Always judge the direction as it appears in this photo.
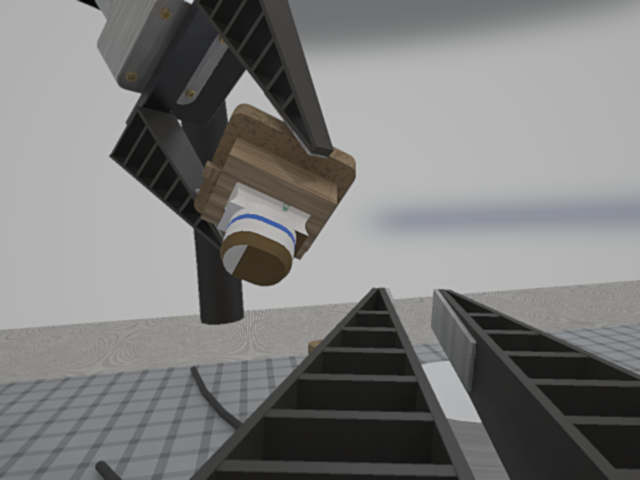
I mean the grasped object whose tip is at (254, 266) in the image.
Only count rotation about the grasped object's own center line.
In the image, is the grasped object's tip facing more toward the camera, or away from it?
toward

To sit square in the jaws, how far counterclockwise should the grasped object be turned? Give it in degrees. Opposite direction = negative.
-10
